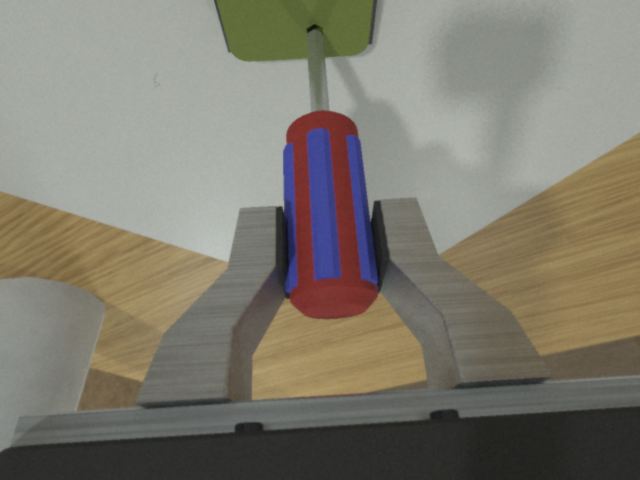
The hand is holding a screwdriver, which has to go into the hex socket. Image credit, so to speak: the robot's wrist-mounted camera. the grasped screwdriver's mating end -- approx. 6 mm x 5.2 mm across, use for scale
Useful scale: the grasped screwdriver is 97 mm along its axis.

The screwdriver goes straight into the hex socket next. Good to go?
Yes. It's lined up and straight, so slide it straight in.
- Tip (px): (314, 36)
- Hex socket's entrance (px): (314, 32)
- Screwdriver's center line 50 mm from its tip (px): (323, 154)
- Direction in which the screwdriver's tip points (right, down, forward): [-0.06, -0.91, 0.42]
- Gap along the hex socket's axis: 1.8 mm
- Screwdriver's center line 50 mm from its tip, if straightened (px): (323, 153)
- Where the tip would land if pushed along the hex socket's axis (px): (314, 32)
